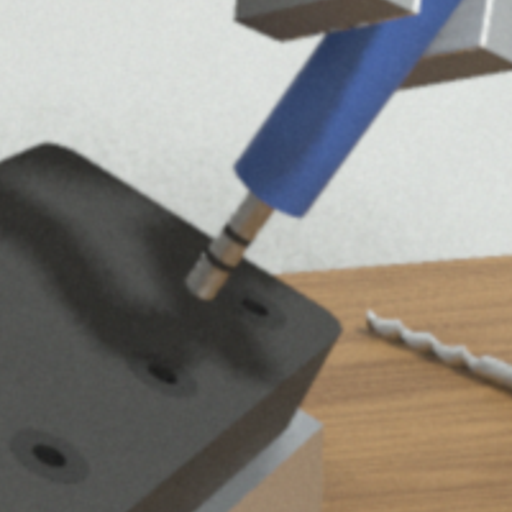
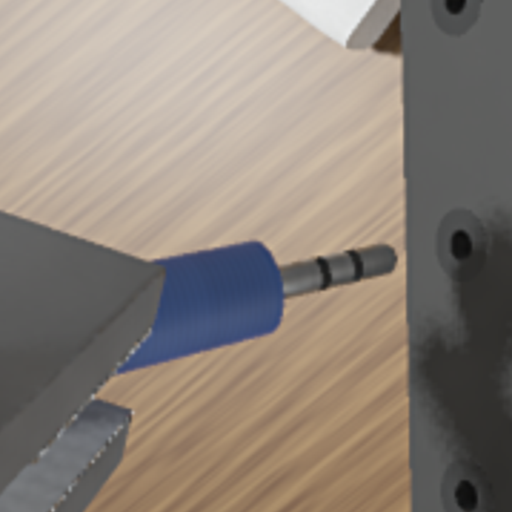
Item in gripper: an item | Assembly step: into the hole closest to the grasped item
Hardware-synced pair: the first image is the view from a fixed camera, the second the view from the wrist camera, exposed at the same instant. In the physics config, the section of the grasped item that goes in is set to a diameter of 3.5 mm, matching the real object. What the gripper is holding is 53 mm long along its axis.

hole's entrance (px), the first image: x=162, y=374
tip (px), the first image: x=196, y=292
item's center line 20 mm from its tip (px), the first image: x=302, y=144
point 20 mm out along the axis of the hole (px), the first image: x=239, y=223
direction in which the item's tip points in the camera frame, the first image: [-0.53, 0.70, 0.49]
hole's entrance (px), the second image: x=461, y=245
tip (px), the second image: x=390, y=257
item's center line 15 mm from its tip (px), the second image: x=249, y=289
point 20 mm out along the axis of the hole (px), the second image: x=305, y=267
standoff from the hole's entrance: 10 mm
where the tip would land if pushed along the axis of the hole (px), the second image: x=466, y=246
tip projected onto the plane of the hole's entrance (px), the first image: x=157, y=370

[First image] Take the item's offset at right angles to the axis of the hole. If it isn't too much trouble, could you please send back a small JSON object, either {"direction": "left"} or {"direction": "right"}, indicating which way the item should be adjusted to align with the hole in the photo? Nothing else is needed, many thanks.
{"direction": "right"}

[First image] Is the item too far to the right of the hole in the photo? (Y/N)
N

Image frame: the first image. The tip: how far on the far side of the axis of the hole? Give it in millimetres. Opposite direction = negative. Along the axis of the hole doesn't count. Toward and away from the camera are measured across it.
0

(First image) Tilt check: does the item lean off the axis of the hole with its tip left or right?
left

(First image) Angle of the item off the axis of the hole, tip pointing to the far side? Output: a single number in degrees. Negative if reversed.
-4

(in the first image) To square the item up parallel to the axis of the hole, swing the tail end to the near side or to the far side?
near side

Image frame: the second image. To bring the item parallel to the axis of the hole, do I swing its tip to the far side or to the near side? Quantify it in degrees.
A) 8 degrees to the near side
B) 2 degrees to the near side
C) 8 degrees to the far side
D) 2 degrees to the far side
C

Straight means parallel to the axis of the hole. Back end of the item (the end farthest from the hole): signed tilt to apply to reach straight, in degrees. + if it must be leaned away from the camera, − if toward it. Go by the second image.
-8°
